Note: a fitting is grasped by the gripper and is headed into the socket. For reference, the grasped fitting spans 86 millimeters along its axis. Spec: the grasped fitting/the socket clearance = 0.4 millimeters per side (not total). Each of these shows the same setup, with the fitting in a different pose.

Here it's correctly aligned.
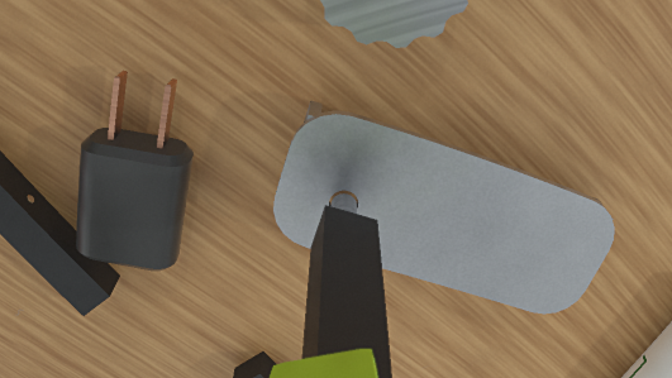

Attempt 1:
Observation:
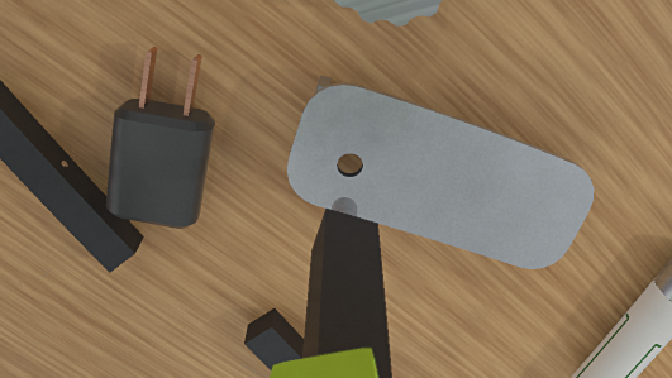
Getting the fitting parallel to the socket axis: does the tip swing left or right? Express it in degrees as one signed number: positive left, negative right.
0.1

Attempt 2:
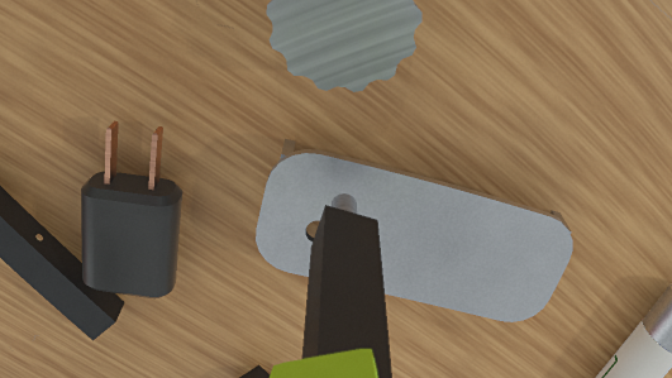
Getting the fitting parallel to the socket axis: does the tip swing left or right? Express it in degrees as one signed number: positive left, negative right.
0.0

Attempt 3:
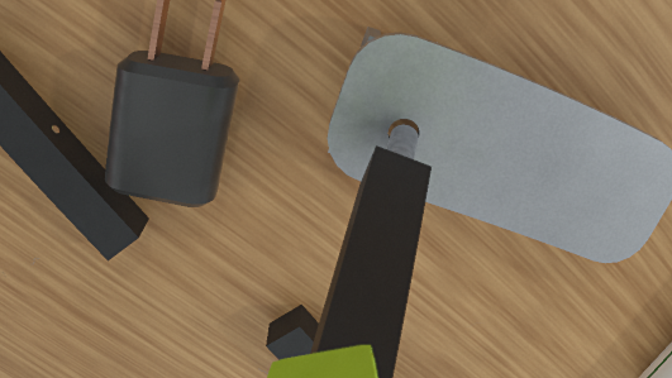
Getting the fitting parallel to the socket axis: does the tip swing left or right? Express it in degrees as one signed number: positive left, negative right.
15.2

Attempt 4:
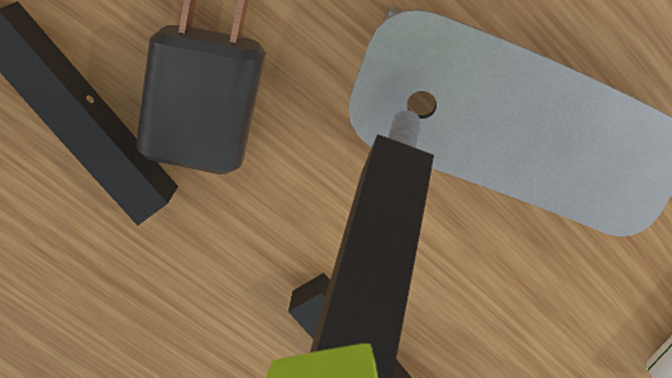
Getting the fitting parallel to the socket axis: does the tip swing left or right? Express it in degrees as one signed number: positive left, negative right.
12.2
